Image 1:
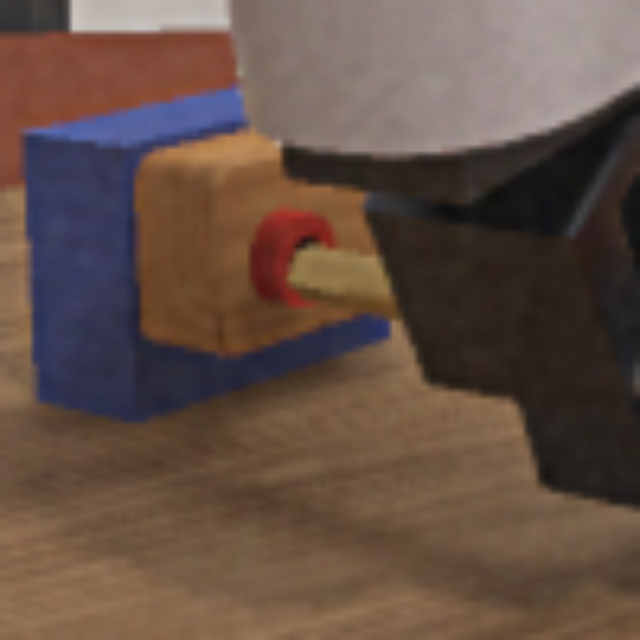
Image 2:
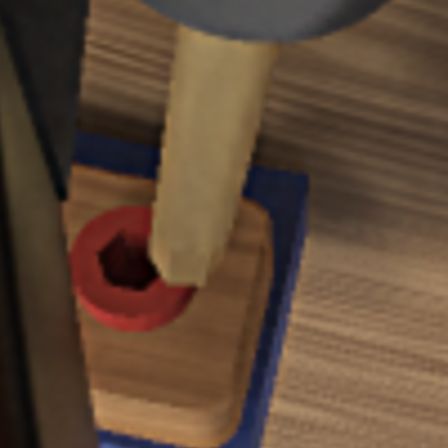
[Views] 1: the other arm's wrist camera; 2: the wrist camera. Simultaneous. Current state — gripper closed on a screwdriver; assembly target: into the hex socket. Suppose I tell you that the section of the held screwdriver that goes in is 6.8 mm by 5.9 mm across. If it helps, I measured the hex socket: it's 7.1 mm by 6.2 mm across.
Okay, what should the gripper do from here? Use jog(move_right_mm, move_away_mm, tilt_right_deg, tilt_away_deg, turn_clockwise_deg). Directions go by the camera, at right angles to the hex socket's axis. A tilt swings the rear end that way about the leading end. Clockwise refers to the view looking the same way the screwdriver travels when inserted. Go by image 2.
jog(-5.0, 2.5, -7, 3, 11)
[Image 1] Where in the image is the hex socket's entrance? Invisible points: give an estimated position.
(307, 260)
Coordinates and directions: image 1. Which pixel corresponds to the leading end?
(305, 271)
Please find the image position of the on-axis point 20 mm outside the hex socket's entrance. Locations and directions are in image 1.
(433, 280)
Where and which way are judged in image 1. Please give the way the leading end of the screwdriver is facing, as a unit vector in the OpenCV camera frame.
[-0.65, -0.15, 0.75]
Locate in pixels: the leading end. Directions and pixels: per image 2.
(185, 257)
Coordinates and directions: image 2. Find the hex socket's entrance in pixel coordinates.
(132, 260)
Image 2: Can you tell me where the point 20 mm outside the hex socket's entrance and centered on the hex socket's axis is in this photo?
(110, 174)
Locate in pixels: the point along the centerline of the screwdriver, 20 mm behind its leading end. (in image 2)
(202, 173)
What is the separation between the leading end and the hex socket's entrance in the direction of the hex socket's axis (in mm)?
4.5
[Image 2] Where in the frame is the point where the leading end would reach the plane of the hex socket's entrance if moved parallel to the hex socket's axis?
(188, 273)
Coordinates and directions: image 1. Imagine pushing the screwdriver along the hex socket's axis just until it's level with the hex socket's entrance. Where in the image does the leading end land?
(278, 267)
